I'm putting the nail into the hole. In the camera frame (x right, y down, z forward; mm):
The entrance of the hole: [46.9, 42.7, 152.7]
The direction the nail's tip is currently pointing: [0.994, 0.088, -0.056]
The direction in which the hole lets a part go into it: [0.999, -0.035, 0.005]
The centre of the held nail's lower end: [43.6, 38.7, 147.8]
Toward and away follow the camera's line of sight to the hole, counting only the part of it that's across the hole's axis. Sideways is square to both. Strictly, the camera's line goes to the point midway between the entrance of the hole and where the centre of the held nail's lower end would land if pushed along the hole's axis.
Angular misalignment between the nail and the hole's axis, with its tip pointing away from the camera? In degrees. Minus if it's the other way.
-1
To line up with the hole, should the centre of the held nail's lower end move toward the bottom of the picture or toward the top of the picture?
down
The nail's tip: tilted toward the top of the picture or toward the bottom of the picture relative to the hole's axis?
down
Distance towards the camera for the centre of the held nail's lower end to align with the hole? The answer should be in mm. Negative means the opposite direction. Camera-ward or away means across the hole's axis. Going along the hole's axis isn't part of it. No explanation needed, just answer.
-5.7
